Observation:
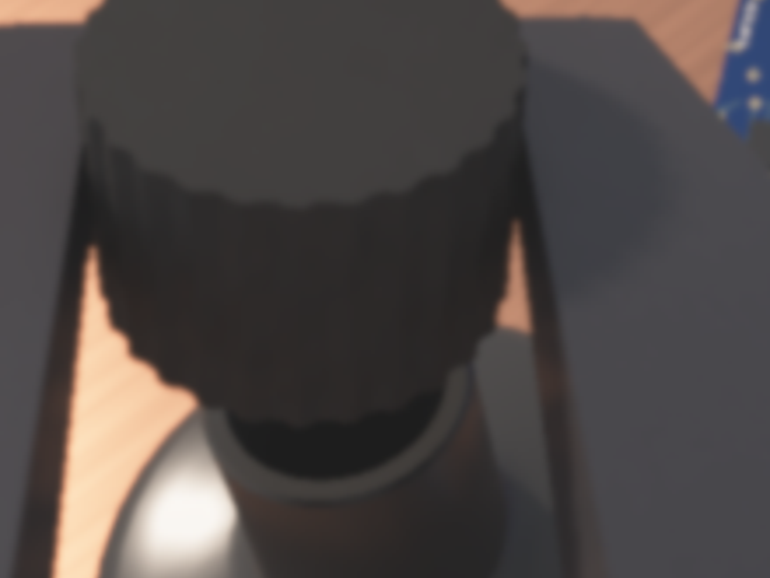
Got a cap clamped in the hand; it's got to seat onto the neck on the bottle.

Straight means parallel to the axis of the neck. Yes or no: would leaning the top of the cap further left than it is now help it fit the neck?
yes
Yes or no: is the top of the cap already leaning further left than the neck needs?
no
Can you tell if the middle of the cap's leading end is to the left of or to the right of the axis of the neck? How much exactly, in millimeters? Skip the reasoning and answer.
0.4 mm right
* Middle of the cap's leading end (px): x=302, y=259
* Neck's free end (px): x=334, y=381
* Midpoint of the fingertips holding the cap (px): x=302, y=47
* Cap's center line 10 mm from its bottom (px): x=301, y=131
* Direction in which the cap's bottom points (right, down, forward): [0.02, 0.81, 0.58]
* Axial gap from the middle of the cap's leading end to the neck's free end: 11.9 mm
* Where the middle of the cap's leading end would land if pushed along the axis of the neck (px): x=341, y=382
